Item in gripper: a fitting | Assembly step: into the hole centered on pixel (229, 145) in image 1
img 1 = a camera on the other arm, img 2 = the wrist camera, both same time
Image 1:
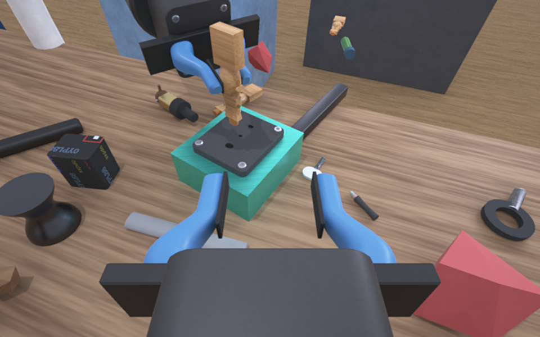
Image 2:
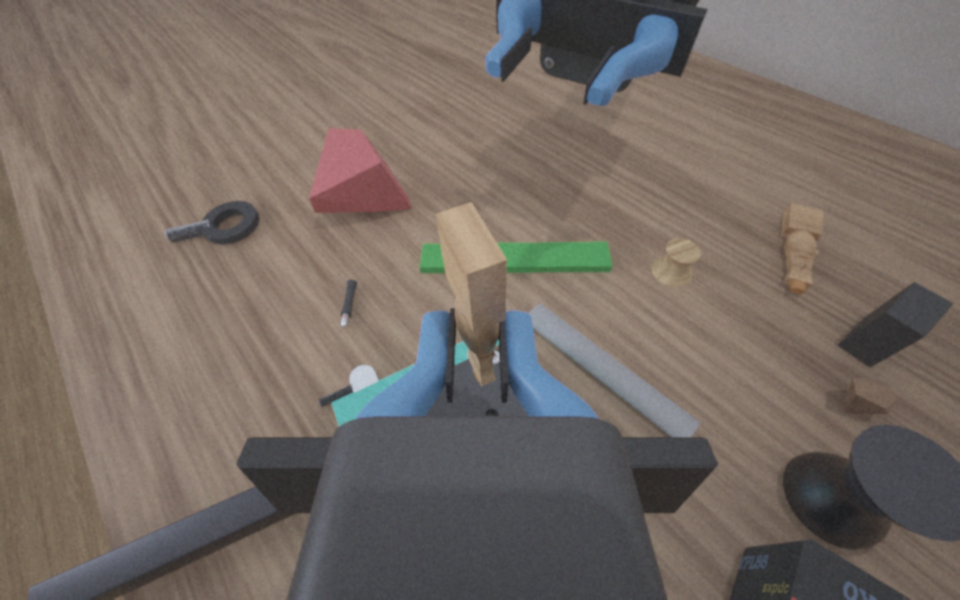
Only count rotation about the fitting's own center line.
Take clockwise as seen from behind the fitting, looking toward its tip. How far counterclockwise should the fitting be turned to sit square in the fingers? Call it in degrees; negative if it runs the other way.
-23
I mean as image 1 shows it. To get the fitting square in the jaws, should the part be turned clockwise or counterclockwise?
clockwise
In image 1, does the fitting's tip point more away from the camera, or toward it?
away
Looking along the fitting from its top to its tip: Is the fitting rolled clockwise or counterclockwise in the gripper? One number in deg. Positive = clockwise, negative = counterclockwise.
-23
